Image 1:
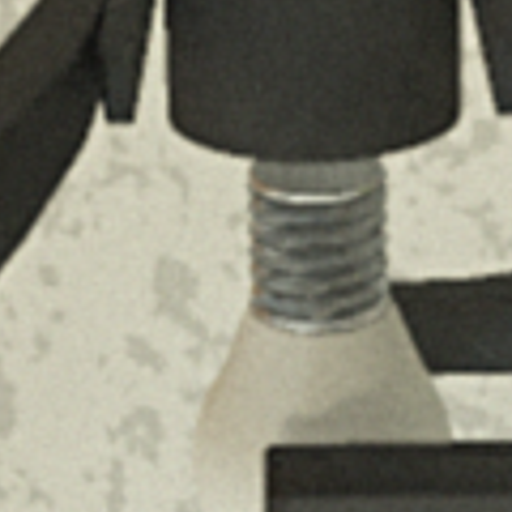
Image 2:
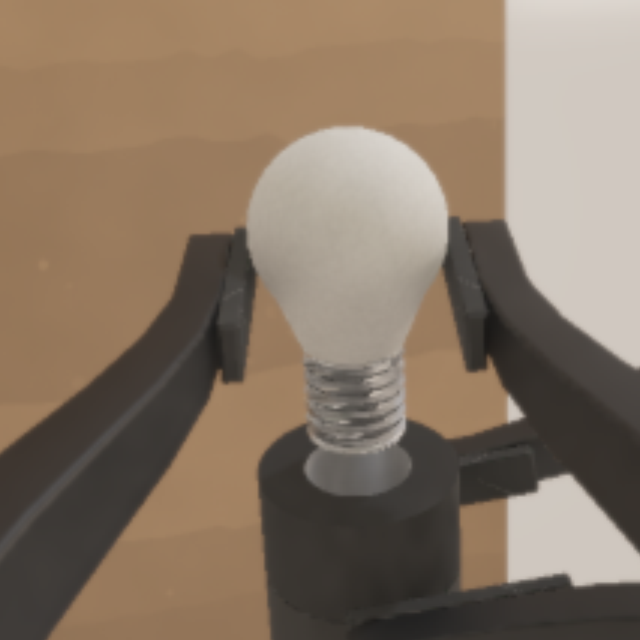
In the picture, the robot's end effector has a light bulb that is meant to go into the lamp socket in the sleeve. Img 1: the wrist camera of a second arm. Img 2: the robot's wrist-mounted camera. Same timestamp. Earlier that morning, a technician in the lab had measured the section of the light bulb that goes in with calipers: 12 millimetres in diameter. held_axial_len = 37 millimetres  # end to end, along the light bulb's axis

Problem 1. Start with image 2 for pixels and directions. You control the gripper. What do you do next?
It's lined up and straight, so slide it straight in.
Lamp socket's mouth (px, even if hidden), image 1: (314, 108)
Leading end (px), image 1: (316, 166)
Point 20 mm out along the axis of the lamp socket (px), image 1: (320, 336)
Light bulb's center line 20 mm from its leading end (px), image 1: (322, 391)
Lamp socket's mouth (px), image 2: (358, 465)
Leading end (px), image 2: (356, 429)
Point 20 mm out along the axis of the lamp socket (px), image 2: (351, 315)
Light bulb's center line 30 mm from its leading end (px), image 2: (346, 192)
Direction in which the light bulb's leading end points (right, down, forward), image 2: [0.04, 0.93, 0.35]
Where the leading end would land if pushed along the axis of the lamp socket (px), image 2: (358, 465)
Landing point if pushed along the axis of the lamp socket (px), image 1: (315, 108)
